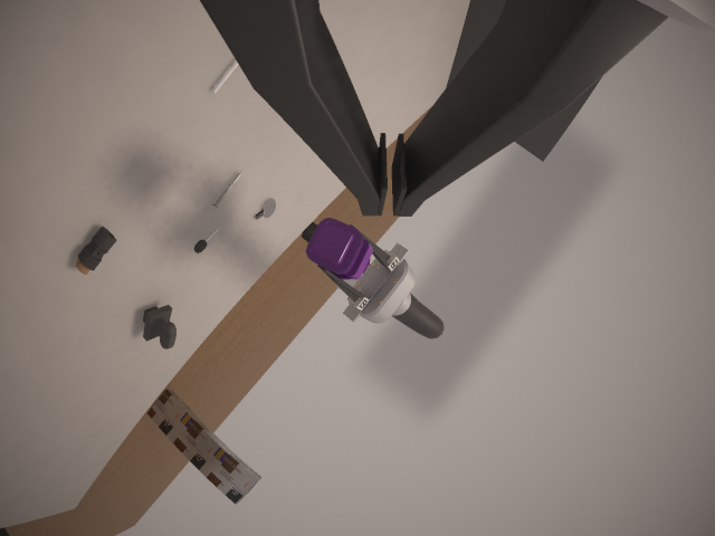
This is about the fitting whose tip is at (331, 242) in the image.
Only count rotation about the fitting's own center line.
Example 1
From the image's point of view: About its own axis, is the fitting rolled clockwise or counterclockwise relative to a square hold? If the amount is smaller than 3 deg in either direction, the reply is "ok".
Counterclockwise
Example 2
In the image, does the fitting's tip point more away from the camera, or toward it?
Toward
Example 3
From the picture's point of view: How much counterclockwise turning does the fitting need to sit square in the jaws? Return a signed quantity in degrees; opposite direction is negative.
-12
